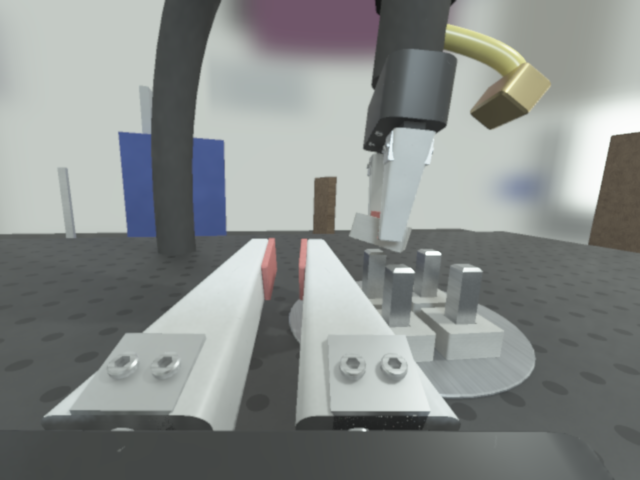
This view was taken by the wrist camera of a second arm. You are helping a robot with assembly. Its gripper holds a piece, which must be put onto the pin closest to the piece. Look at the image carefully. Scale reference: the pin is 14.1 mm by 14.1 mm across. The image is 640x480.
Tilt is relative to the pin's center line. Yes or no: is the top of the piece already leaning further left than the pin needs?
no
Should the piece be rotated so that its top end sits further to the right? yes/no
no
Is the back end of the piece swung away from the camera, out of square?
Yes
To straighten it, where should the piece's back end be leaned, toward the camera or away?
It should be leaned toward the camera.
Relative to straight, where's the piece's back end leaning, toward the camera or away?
It's leaning away from the camera.
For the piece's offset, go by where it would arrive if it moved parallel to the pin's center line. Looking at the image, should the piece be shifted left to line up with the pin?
Yes
